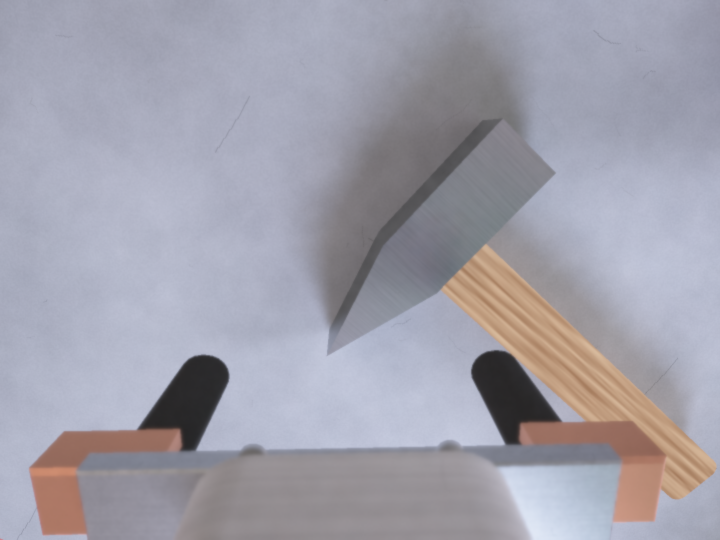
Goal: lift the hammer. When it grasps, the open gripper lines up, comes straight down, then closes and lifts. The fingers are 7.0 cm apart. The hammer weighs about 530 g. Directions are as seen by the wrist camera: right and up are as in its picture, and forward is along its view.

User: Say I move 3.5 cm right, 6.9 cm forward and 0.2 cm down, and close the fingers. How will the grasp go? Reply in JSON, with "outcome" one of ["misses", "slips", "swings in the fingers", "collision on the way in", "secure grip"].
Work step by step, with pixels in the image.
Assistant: Open fingertips: (353, 346) and (517, 344)
Their height above the table: 0.8 cm
Way in: a finger hits the hammer at (327, 354).
Answer: {"outcome": "collision on the way in"}

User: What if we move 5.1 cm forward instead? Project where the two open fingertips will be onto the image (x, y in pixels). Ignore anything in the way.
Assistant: (263, 347) and (442, 345)

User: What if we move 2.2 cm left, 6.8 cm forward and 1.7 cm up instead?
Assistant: (219, 302) and (384, 299)

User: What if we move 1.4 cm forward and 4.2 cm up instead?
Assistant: (241, 231) and (460, 229)

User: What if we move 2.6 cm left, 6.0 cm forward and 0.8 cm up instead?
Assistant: (205, 325) and (376, 322)

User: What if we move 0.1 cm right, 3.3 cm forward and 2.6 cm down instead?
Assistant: (256, 428) and (453, 424)

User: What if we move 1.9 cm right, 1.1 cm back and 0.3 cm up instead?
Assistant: (291, 372) and (551, 368)

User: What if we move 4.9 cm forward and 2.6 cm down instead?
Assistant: (262, 415) and (442, 412)
